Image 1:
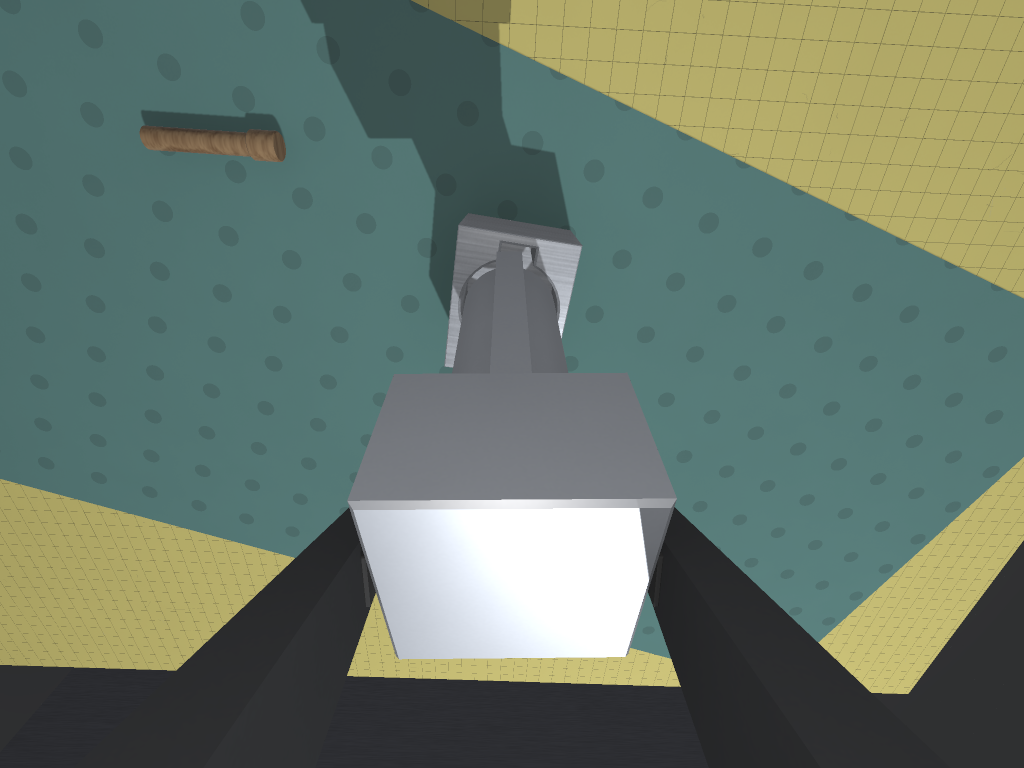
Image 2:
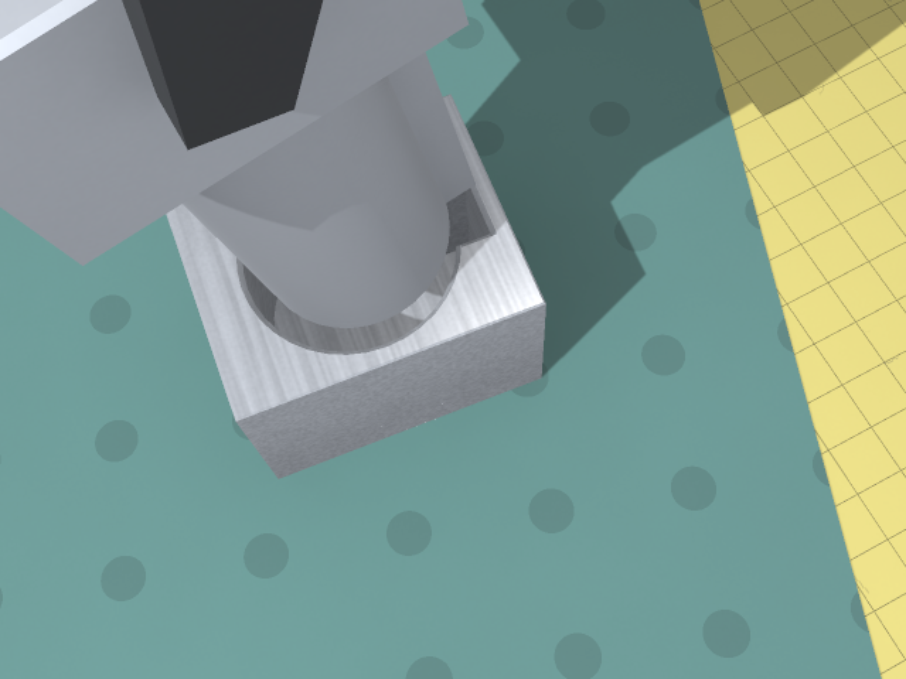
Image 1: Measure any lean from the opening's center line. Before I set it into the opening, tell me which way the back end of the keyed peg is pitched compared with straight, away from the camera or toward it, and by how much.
Away from the camera by 8.4°

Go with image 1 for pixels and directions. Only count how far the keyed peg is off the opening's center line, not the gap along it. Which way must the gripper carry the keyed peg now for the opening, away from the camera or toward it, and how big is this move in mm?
Away from the camera, 1.8 mm.

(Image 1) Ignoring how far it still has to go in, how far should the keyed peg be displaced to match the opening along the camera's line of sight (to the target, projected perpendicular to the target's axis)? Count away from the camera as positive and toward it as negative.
+1.8 mm

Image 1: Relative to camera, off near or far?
Near

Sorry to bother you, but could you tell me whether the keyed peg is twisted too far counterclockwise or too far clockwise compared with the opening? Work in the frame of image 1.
Counterclockwise
